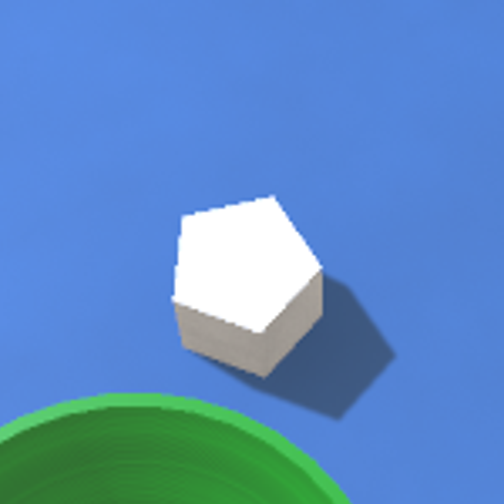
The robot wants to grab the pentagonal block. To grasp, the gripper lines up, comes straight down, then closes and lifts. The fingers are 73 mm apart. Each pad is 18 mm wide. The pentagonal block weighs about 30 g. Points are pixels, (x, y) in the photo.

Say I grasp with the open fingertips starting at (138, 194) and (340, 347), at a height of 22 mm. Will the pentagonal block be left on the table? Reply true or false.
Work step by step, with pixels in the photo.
Way in: clear.
The fingers overlap it by 10 mm from their tips.
Width at the pads: 37 mm
Once gripped, the pads press on it head-on.
Weight: about 30 g
Center of mass: (245, 287), 2 mm horizontally from the middle of where it's gripped
The pads can hold that.
Answer: false
